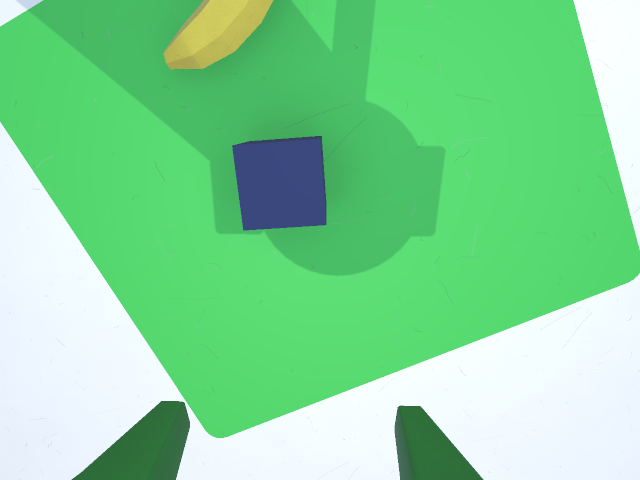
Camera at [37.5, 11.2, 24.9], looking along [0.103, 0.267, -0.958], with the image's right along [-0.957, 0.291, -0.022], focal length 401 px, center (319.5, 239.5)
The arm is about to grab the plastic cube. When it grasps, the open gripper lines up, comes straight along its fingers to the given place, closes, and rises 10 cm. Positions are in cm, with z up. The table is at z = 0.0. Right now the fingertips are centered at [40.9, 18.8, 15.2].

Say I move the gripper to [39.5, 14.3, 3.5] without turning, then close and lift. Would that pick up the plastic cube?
No.
